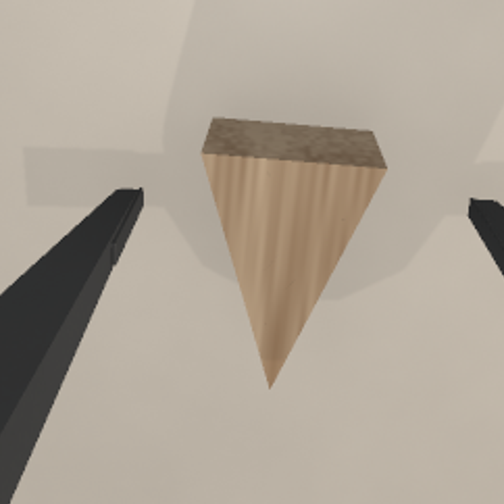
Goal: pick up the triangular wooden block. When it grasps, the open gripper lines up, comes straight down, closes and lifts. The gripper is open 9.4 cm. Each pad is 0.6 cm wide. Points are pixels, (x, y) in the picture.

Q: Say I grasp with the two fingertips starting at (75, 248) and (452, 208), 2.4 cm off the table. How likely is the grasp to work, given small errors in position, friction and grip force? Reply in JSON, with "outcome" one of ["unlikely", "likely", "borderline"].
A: {"outcome": "unlikely"}
